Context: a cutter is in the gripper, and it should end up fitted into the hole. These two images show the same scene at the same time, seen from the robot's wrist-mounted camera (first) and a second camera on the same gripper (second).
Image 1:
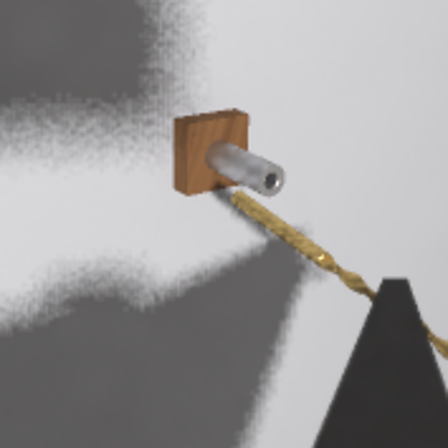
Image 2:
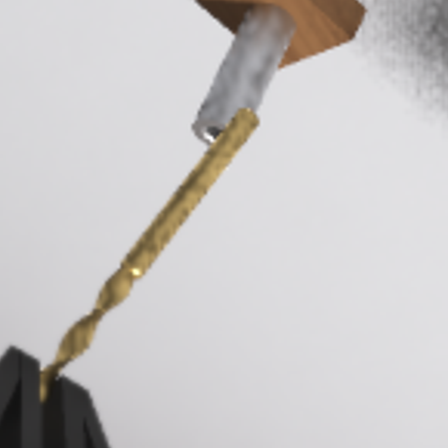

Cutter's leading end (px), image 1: (236, 196)
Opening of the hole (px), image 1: (272, 180)
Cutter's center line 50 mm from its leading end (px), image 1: (411, 322)
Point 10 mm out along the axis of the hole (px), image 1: (301, 195)
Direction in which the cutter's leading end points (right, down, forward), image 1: [-0.67, -0.53, 0.52]
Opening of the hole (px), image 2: (216, 135)
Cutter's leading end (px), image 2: (250, 115)
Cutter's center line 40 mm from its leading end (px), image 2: (67, 353)
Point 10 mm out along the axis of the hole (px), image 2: (186, 196)
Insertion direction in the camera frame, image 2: [0.43, -0.87, 0.24]
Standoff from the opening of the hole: 0.4 mm
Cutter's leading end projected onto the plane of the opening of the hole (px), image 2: (251, 113)
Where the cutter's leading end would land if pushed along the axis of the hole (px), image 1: (235, 196)

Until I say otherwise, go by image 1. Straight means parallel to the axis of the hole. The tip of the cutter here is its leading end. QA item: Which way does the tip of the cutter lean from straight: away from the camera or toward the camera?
The tip leans 9° toward the camera.

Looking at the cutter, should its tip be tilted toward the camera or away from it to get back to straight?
away

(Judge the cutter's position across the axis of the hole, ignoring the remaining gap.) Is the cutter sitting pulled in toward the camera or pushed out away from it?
Pulled in toward the camera, 7.4 mm.

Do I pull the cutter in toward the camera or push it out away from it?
Push it out away from the camera, 7.4 mm.

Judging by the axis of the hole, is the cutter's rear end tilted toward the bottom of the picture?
Yes

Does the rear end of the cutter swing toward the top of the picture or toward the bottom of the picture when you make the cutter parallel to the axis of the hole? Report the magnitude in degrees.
Up, 7°

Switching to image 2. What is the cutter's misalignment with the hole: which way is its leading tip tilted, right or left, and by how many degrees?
Right, 11 degrees
